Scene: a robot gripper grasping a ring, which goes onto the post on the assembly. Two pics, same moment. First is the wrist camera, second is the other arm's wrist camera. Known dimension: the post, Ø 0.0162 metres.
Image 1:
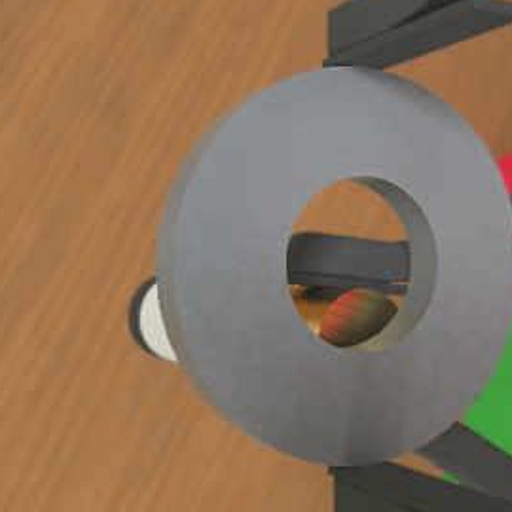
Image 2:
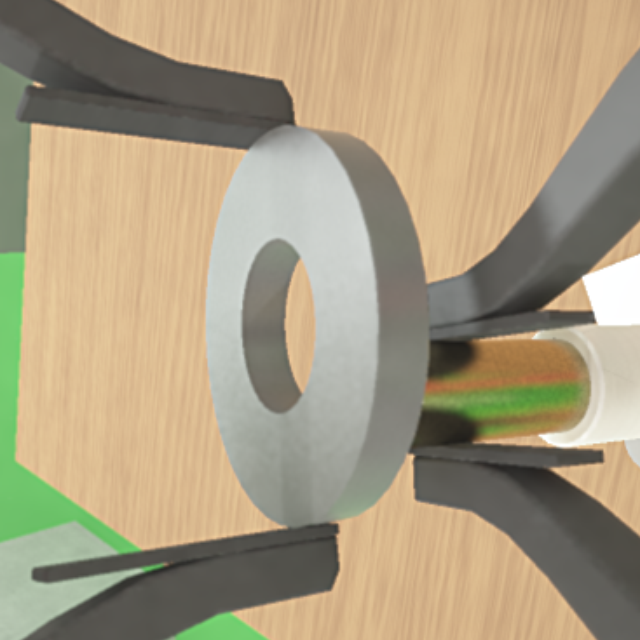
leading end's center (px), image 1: (340, 263)
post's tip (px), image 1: (363, 338)
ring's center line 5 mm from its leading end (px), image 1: (356, 263)
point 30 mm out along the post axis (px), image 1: (479, 353)
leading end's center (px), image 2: (321, 325)
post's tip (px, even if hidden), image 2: (370, 397)
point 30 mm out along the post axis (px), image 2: (164, 410)
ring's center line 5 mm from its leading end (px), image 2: (291, 325)
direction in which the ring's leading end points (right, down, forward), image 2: [0.81, -0.01, 0.58]
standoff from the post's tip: 4 mm
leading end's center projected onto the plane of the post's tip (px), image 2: (342, 325)
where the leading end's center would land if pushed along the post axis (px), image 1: (329, 263)
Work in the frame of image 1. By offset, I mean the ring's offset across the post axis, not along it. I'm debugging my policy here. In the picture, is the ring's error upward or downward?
Upward
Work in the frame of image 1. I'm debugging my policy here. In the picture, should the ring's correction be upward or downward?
Downward
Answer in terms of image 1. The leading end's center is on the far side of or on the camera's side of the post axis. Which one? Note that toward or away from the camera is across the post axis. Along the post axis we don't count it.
camera's side
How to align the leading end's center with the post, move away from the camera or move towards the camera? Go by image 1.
away
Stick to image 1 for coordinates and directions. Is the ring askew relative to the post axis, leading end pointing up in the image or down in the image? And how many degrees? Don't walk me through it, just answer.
up, 1°
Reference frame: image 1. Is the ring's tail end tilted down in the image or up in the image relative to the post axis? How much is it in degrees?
down, 1°
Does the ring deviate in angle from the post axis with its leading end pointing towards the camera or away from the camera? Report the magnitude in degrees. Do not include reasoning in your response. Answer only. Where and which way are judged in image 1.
0°
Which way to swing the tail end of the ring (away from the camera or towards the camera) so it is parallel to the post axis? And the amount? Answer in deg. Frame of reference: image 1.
0°
